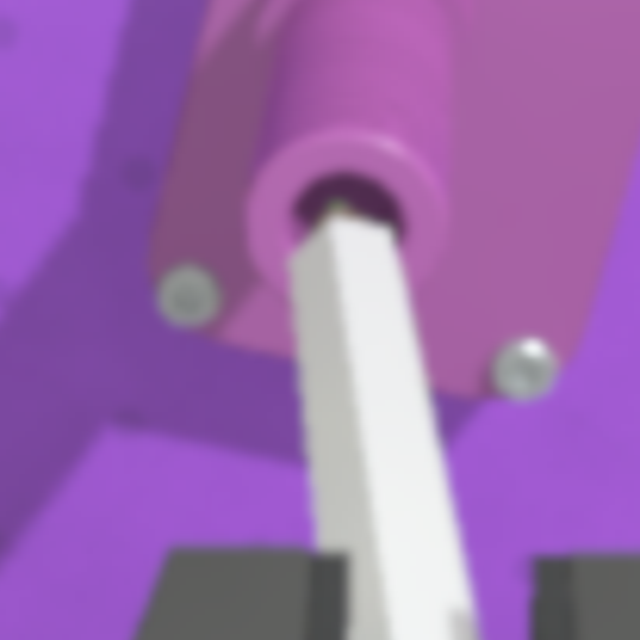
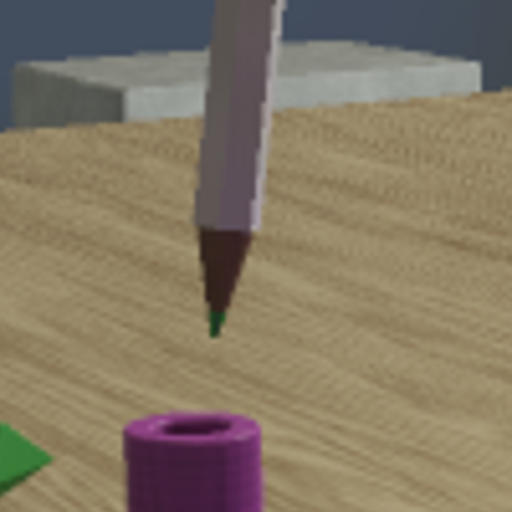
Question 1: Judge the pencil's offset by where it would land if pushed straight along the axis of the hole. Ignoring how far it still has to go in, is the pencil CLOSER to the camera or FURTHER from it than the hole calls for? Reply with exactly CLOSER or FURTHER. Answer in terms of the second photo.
FURTHER

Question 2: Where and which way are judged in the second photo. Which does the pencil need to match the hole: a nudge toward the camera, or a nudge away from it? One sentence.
It needs a nudge toward the camera.

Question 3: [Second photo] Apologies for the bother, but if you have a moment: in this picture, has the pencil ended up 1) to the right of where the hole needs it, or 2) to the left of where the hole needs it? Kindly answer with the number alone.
1

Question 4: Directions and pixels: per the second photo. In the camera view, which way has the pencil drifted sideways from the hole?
To the right

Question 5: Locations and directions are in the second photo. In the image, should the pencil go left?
Yes

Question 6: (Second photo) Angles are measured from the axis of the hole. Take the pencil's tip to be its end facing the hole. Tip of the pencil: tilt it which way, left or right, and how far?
7.7° to the right

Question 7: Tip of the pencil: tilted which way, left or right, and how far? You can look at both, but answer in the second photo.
7.7° to the left

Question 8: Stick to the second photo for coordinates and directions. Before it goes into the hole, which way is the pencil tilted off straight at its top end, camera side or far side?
Far side

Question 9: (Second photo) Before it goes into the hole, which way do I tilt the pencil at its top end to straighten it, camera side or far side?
Camera side
